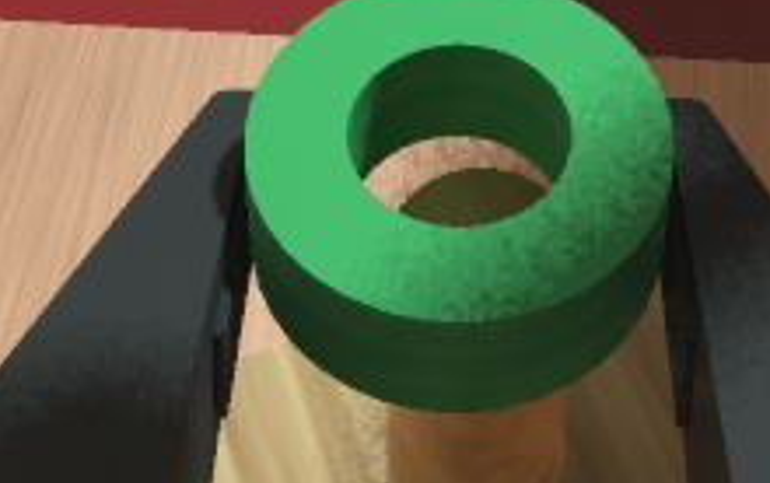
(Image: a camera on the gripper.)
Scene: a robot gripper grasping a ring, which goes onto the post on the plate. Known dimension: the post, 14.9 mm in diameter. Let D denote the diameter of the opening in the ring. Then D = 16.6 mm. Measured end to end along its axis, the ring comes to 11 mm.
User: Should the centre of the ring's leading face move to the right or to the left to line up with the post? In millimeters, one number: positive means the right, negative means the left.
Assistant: +2.0

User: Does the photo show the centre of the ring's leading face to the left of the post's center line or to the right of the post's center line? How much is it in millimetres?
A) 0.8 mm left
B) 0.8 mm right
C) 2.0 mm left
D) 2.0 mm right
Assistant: C

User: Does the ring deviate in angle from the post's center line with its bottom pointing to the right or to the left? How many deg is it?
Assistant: 0°

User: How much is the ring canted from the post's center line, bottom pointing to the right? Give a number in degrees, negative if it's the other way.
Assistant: 0

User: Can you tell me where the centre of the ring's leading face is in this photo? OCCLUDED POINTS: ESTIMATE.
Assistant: [457, 224]

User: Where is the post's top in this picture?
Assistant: [482, 247]

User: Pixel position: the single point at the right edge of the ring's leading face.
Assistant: [662, 230]

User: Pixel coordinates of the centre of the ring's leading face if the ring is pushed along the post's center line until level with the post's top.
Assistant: [456, 244]

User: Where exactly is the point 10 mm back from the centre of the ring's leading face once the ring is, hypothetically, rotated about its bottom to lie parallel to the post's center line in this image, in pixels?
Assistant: [459, 137]
